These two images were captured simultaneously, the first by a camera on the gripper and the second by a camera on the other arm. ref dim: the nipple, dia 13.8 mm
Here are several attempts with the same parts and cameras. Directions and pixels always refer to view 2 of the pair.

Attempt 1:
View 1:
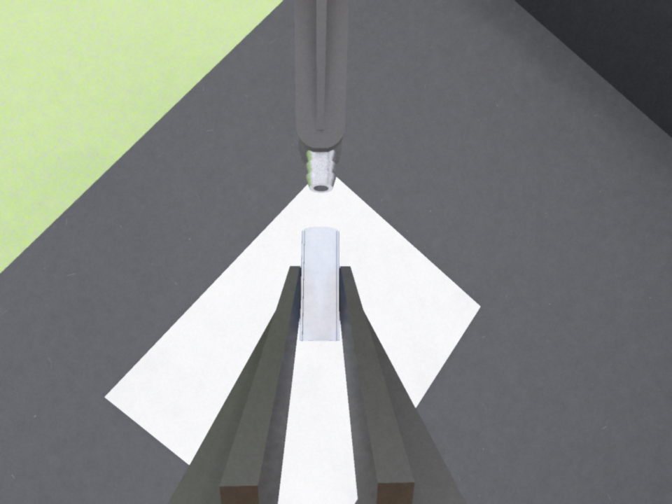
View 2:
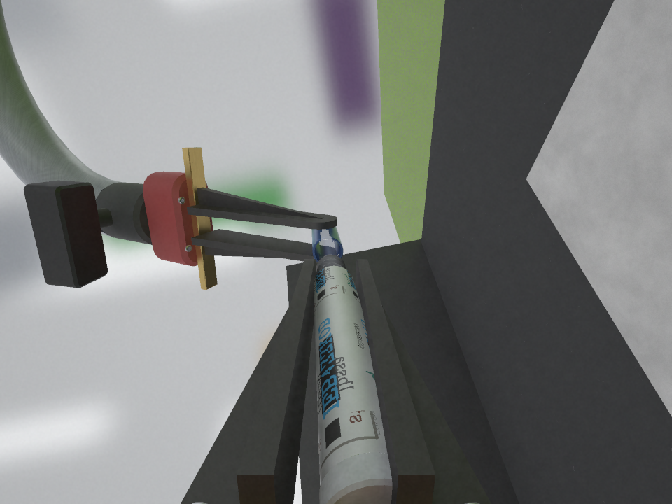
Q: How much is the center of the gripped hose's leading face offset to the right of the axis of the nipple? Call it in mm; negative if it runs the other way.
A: 0

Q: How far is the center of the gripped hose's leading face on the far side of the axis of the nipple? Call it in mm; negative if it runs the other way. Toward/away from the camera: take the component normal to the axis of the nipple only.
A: 0

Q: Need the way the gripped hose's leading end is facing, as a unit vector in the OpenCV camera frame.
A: [0.08, 0.32, -0.95]

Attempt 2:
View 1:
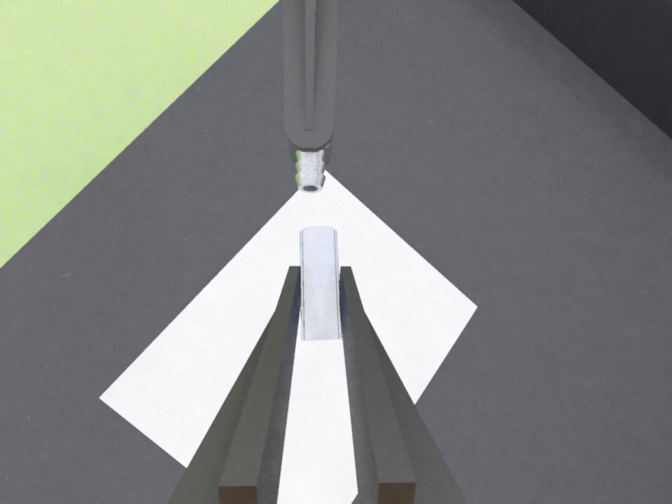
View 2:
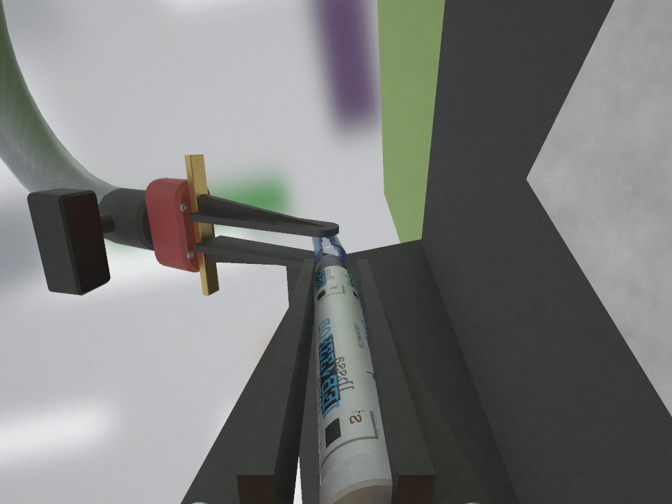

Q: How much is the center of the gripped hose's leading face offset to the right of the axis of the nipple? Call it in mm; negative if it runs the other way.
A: +1

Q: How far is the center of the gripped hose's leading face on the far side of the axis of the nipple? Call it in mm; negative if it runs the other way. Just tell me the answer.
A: +4

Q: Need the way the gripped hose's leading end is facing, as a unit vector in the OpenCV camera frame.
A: [0.12, 0.28, -0.95]

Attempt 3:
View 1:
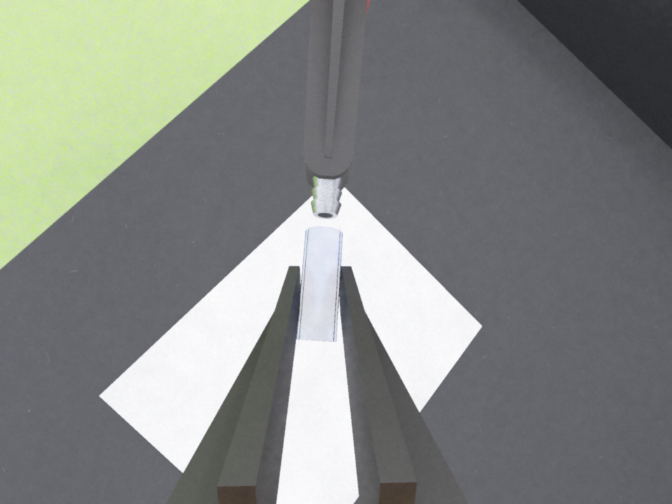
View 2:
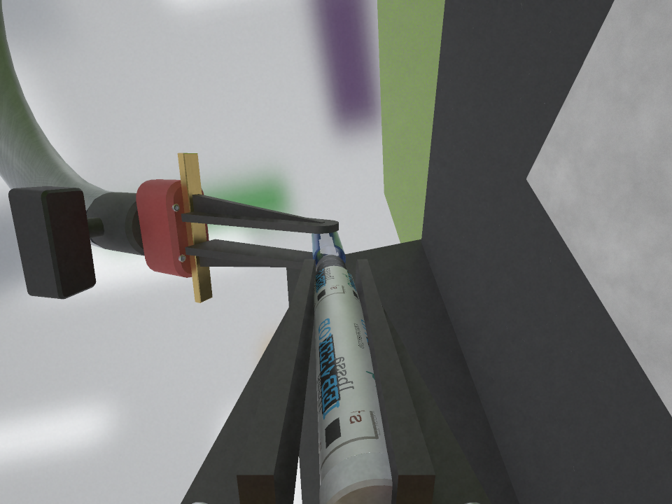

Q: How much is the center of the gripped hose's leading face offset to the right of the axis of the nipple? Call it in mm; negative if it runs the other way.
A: 0

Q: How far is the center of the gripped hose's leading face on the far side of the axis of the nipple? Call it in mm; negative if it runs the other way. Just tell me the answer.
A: 0

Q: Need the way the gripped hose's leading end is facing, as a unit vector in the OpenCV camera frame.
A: [0.08, 0.32, -0.94]

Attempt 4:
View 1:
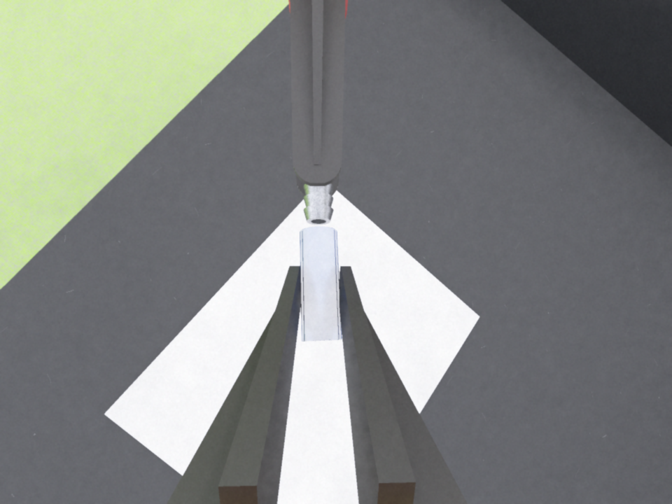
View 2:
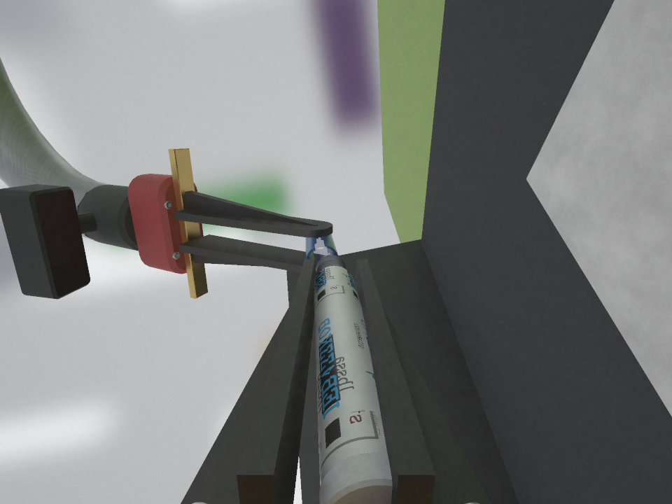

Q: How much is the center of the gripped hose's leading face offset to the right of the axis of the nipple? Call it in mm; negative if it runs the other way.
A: -3

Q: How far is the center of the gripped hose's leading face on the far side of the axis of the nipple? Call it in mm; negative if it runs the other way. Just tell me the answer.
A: 0

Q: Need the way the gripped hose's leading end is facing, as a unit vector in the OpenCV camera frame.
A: [0.09, 0.29, -0.95]

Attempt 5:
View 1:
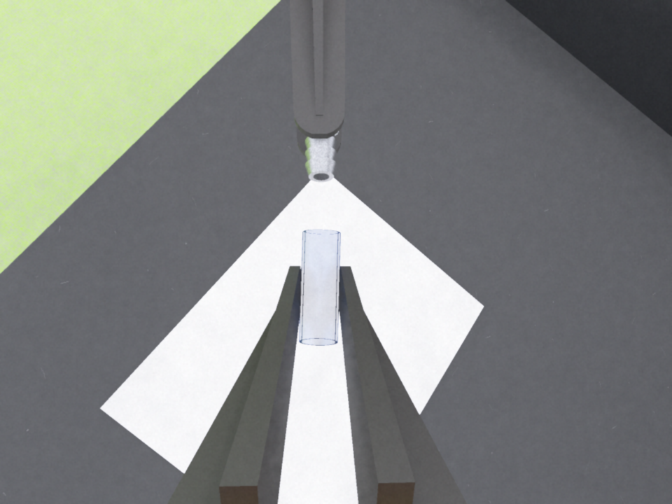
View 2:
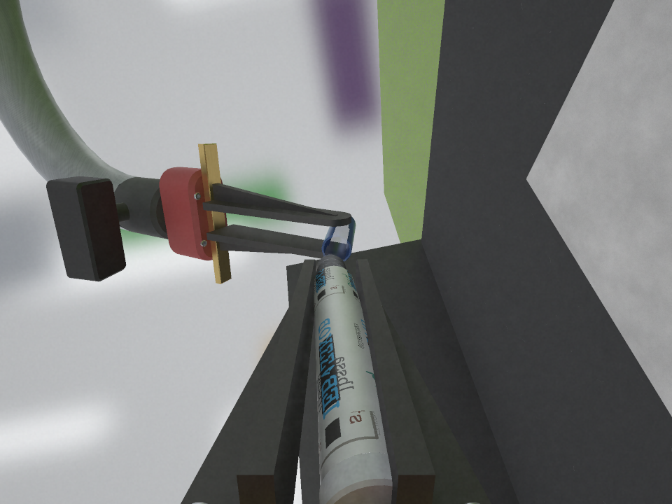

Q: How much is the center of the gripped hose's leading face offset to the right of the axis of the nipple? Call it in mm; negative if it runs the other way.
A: +5

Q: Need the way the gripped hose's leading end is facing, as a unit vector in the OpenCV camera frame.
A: [-0.10, 0.36, -0.93]

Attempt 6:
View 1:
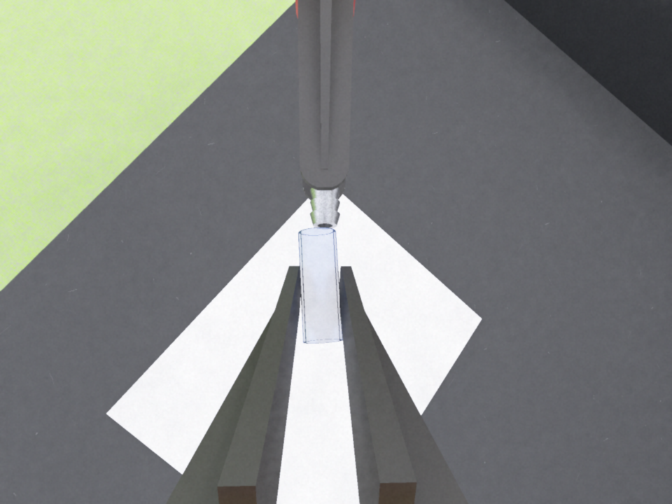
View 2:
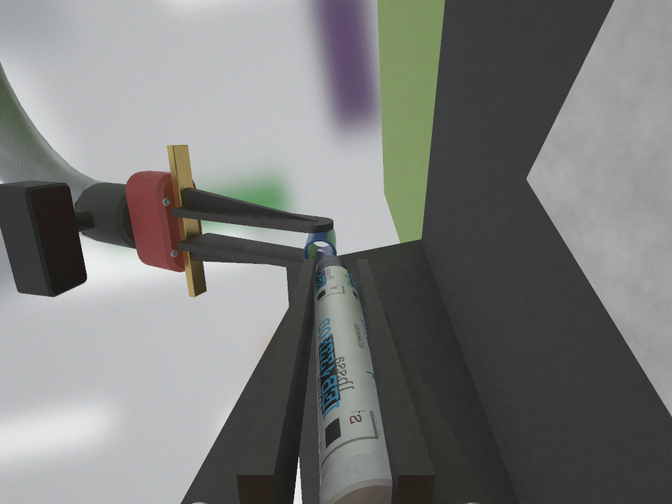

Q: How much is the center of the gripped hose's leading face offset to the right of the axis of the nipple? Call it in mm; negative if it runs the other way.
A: -4

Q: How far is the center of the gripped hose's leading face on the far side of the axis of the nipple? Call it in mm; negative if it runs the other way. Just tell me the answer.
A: -4

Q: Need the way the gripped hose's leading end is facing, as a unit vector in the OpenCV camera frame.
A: [0.01, 0.26, -0.97]
